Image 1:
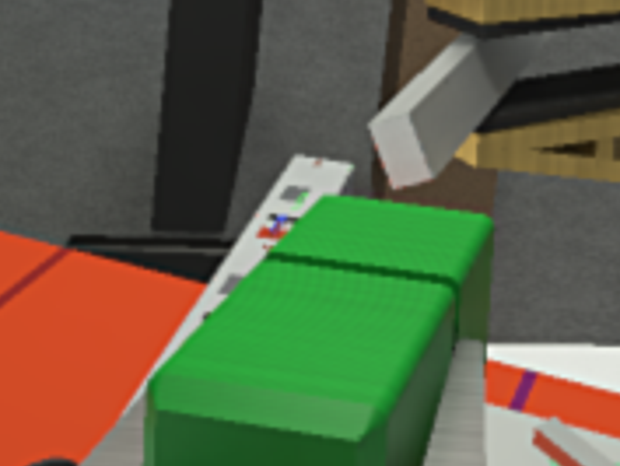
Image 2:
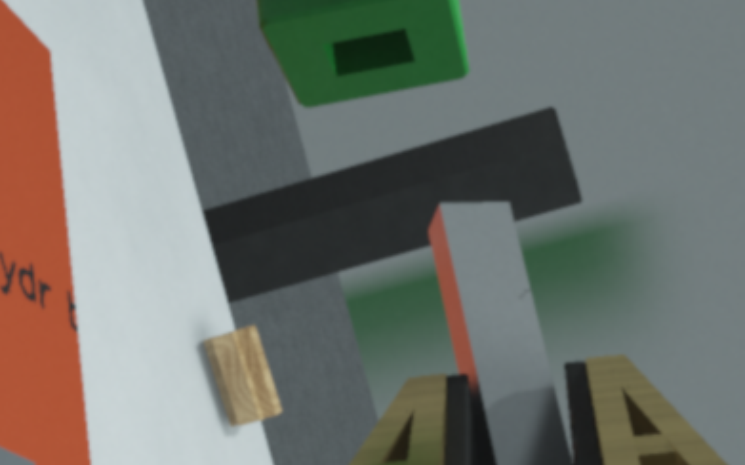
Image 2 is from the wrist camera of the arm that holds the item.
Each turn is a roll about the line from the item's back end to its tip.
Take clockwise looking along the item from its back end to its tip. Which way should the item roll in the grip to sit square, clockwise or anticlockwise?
anticlockwise

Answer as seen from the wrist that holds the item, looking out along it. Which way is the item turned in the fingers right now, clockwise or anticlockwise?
clockwise

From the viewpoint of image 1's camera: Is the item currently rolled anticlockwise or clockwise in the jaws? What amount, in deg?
anticlockwise, 21°
